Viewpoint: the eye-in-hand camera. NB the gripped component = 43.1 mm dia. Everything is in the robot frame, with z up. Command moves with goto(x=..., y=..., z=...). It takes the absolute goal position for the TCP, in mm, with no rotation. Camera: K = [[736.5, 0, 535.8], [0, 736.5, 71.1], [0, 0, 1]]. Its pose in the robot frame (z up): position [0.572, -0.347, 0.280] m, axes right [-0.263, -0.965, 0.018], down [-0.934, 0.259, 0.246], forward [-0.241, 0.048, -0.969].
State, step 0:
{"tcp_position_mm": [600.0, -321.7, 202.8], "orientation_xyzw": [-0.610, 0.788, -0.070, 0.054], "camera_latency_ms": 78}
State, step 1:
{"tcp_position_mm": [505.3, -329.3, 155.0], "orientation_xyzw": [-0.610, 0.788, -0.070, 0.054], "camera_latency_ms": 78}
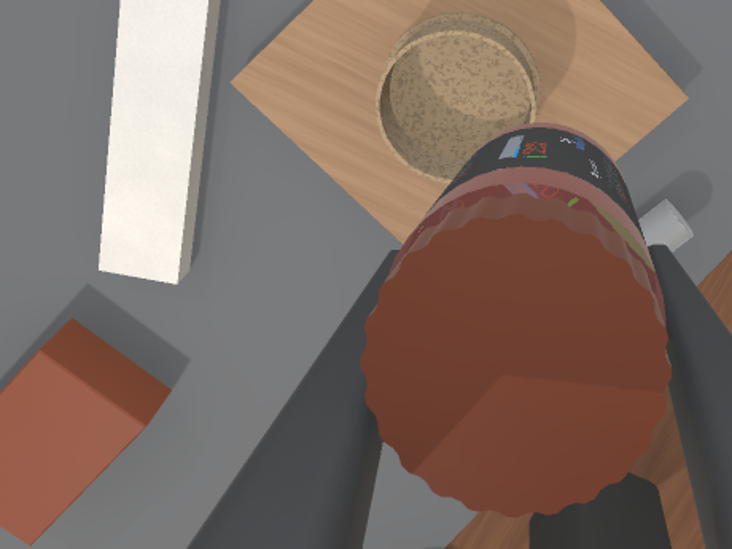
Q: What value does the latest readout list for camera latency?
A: 78 ms
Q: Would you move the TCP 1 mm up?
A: goto(x=505.3, y=-329.3, z=156.0)
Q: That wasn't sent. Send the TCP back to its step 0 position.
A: goto(x=600.0, y=-321.7, z=202.8)
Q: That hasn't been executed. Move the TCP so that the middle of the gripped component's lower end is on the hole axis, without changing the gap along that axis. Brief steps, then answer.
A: Now at [505.3, -329.3, 155.0]
Move by [17.5, 21.2, 0.0]
x: 505.3 + 17.5 = 522.8
y: -329.3 + 21.2 = -308.1
z: 155.0 + 0.0 = 155.0
Answer: goto(x=522.8, y=-308.1, z=155.0)
